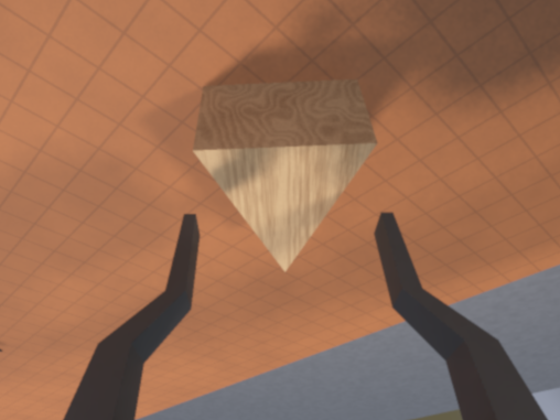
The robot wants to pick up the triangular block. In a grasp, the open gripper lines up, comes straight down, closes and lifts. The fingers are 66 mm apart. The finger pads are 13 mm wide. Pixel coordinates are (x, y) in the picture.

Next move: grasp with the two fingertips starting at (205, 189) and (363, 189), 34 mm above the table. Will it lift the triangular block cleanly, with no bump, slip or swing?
Yes
